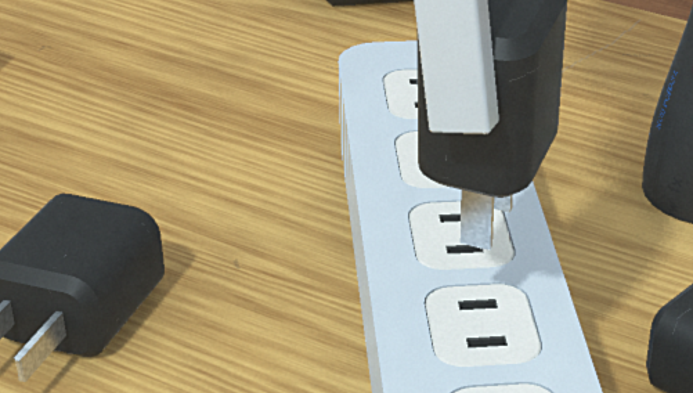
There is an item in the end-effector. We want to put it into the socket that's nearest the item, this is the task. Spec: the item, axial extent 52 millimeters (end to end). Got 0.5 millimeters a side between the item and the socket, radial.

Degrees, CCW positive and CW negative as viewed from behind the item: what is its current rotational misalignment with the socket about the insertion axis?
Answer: -26.9°

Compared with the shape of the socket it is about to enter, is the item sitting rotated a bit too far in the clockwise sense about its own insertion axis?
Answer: Yes

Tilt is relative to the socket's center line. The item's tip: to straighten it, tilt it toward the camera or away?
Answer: Toward, by 6.0°.

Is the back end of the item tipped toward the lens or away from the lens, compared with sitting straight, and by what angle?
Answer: Toward the lens, 6.0°

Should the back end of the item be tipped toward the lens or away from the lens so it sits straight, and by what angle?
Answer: Away from the lens, 6.0°

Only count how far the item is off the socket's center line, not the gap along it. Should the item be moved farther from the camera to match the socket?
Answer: No
